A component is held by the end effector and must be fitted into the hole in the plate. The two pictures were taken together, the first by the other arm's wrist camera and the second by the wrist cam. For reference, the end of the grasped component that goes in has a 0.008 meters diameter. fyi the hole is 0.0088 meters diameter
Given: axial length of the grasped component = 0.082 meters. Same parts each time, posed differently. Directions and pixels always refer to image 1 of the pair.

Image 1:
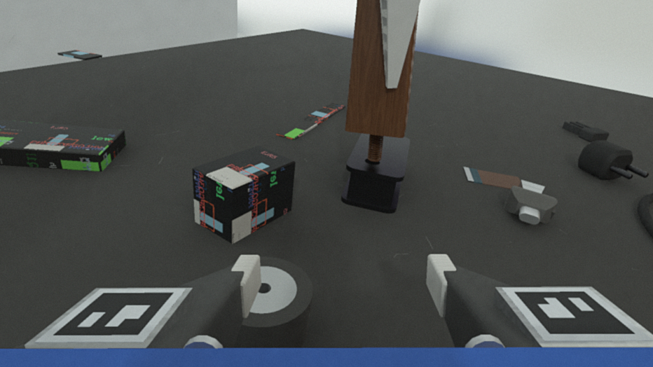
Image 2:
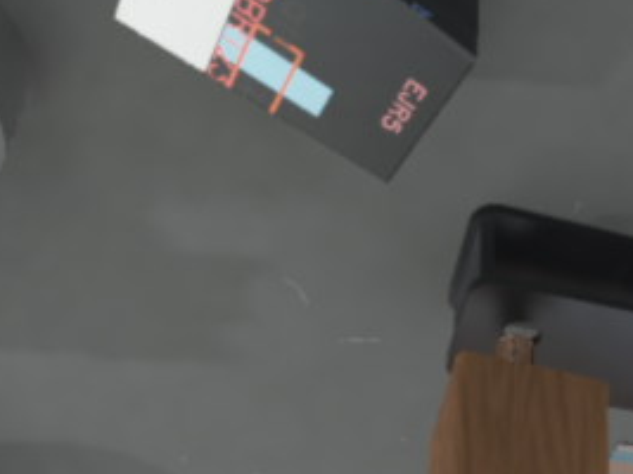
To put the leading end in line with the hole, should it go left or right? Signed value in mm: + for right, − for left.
-0.7
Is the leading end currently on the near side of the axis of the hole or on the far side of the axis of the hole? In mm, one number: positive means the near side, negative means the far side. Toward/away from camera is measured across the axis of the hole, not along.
1.4
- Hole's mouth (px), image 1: [372, 161]
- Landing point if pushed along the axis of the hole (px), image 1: [373, 162]
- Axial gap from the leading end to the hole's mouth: 2.6 mm

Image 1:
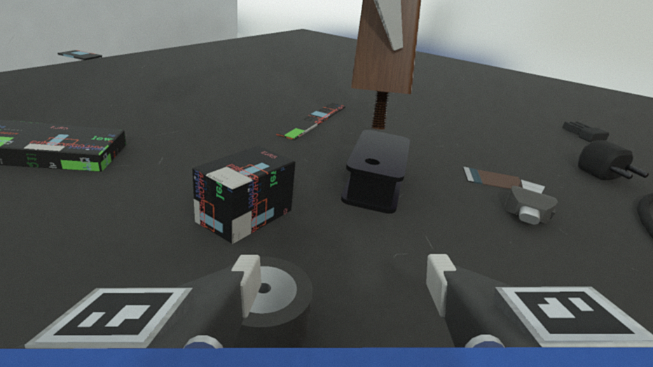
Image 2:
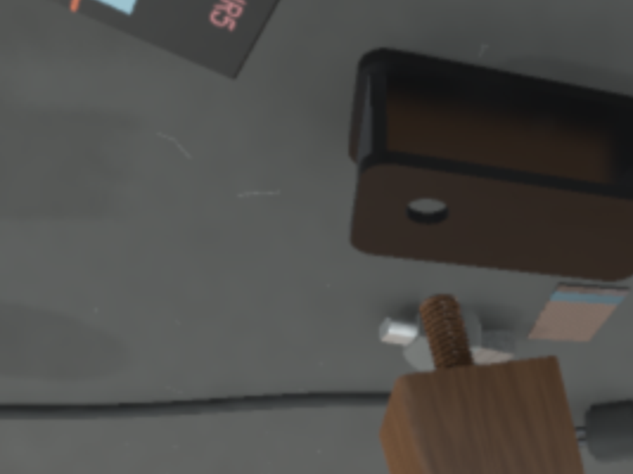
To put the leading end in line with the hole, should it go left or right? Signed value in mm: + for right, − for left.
0.4
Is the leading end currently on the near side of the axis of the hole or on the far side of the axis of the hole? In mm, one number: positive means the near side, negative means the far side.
-1.6
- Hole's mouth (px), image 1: [372, 161]
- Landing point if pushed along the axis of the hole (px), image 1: [372, 160]
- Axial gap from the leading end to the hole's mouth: 19.1 mm

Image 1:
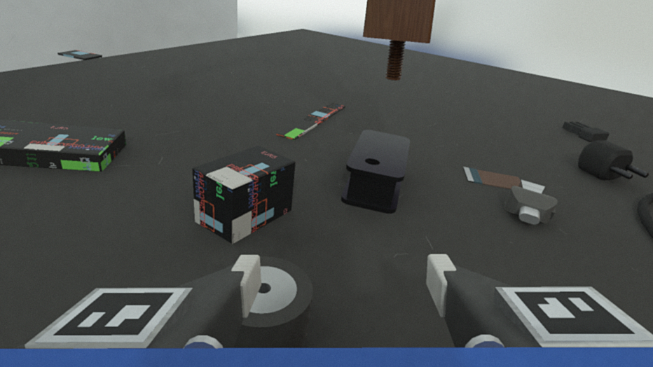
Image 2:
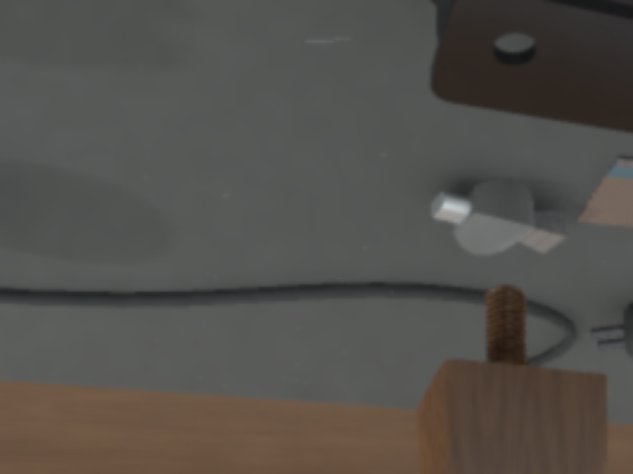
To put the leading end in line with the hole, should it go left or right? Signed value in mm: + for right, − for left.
-2.3
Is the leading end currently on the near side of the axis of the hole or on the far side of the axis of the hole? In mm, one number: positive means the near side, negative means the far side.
2.6
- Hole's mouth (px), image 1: [372, 161]
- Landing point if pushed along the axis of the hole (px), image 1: [376, 164]
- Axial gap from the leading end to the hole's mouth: 47.3 mm

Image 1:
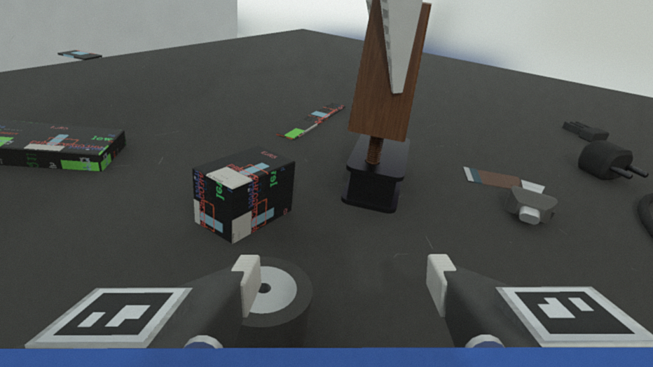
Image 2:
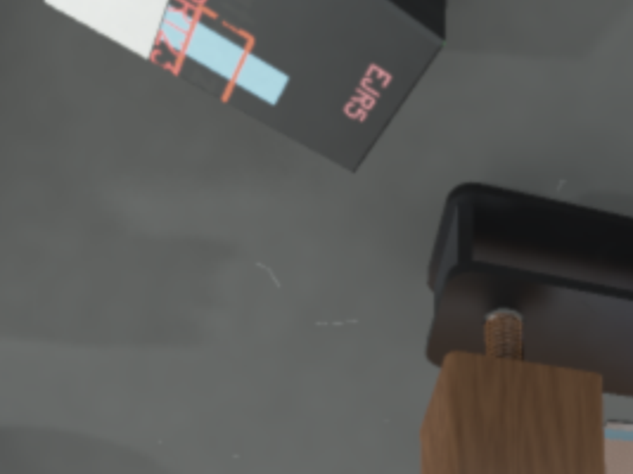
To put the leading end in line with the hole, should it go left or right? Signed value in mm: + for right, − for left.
0.0
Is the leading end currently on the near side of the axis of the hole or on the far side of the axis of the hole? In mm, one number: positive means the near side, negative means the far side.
0.0
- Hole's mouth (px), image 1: [372, 161]
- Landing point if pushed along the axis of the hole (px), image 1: [372, 161]
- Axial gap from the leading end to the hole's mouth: 0.1 mm

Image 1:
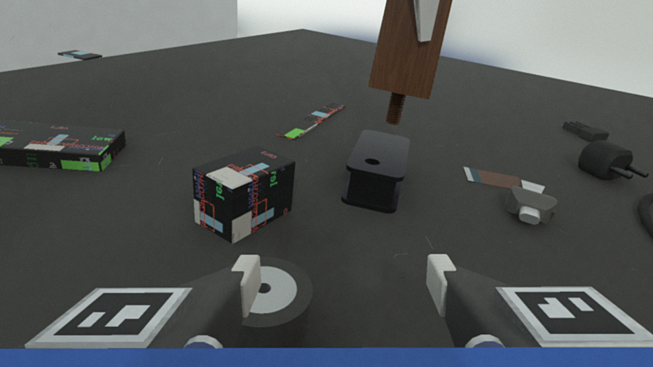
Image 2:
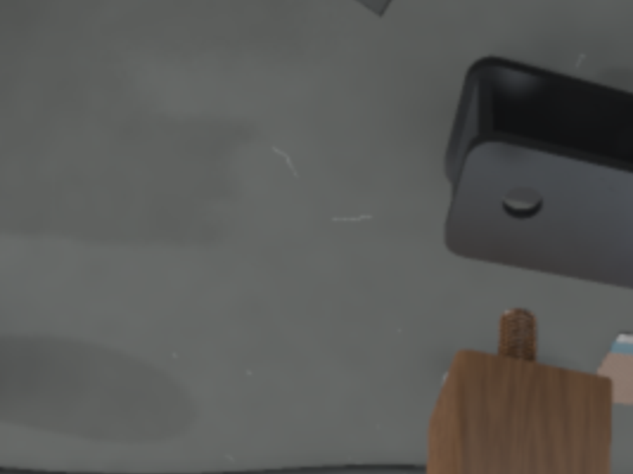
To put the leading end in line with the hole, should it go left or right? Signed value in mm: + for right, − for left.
-6.4
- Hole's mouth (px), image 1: [372, 161]
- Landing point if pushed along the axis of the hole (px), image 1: [383, 163]
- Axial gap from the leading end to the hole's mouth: 24.5 mm

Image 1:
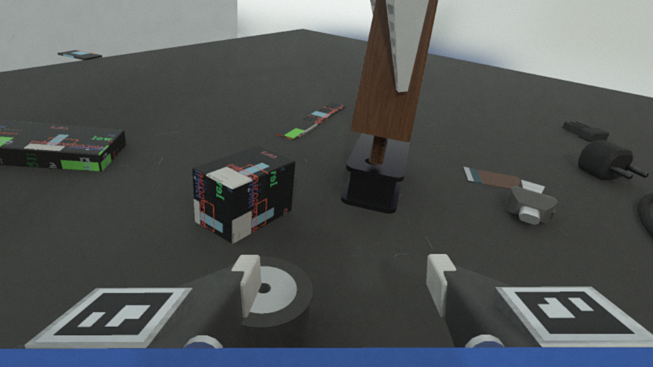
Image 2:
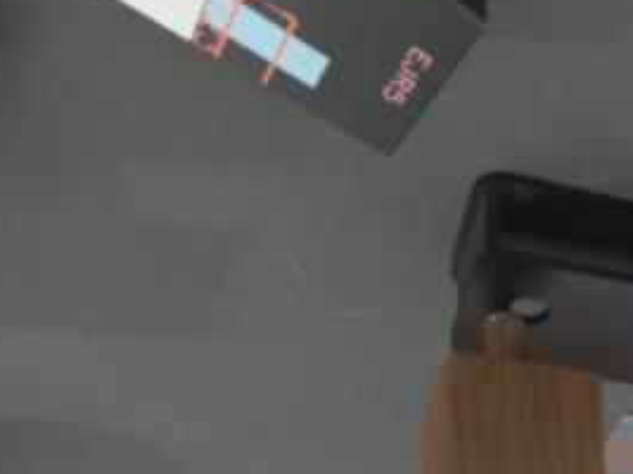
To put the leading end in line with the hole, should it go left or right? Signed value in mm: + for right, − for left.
-2.0
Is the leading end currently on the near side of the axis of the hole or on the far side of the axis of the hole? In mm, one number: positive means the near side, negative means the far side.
5.0
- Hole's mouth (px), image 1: [372, 161]
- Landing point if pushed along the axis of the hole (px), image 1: [375, 165]
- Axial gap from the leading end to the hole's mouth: 2.3 mm
